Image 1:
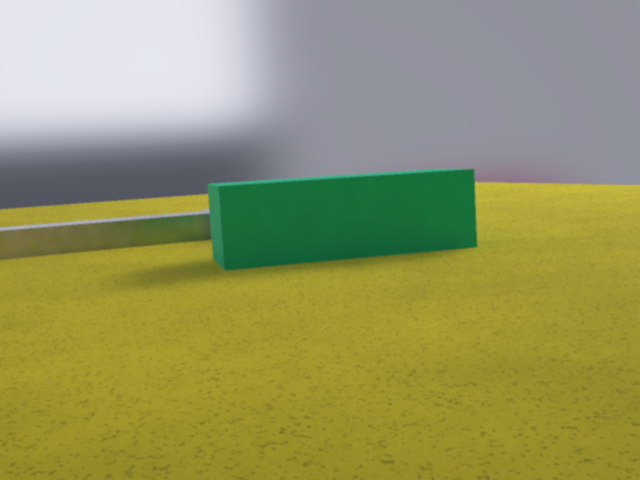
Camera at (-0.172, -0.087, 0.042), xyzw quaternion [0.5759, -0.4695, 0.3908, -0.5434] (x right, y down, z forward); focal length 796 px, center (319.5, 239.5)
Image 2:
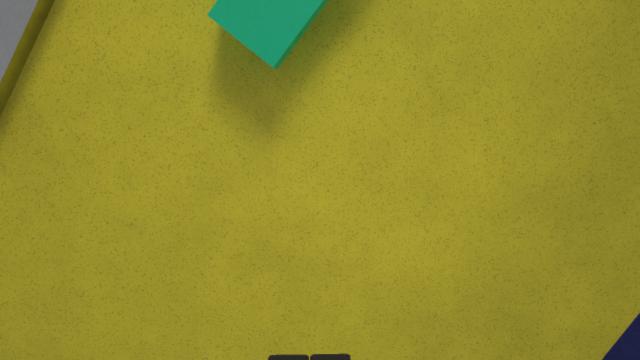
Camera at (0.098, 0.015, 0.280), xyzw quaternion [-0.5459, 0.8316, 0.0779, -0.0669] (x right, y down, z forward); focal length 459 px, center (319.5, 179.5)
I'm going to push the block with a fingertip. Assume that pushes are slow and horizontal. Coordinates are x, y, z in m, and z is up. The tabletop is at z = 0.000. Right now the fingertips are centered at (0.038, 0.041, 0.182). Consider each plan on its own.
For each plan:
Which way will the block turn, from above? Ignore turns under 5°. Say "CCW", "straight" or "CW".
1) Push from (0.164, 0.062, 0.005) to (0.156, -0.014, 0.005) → CCW
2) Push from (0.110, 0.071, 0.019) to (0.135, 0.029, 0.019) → straight
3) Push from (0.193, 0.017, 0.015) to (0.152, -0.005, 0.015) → CCW
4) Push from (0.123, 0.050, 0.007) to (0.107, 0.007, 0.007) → CCW
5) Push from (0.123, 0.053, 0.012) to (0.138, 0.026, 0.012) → straight
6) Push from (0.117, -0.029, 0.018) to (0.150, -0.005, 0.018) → CW
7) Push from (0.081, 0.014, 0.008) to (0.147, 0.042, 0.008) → CW
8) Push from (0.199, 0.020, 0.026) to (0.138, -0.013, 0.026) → CCW
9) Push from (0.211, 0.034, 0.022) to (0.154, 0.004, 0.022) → CCW
